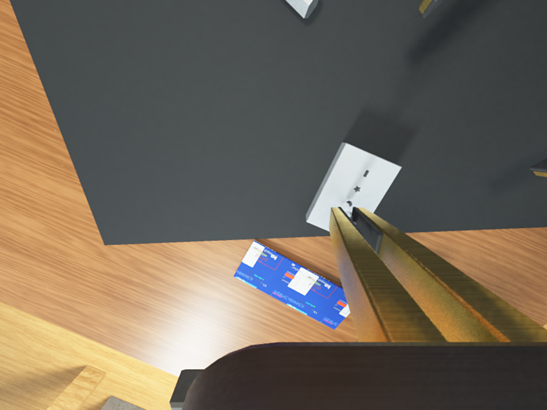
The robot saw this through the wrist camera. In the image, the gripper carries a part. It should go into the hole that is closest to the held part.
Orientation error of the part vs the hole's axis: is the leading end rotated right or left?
right
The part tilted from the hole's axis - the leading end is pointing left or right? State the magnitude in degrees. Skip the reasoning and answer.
8° right
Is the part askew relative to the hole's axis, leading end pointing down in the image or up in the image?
down
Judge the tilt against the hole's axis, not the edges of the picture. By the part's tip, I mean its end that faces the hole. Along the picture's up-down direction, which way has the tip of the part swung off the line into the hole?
Downward
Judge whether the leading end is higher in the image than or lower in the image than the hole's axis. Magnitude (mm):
0 mm
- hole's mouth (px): (348, 203)
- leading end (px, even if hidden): (345, 205)
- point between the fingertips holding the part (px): (345, 217)
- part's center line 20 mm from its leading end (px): (347, 212)
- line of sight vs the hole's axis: 22°
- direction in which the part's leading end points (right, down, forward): [0.26, -0.23, 0.94]
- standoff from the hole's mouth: 3 mm
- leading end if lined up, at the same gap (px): (349, 205)
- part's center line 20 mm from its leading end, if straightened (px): (352, 214)
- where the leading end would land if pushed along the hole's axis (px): (344, 204)
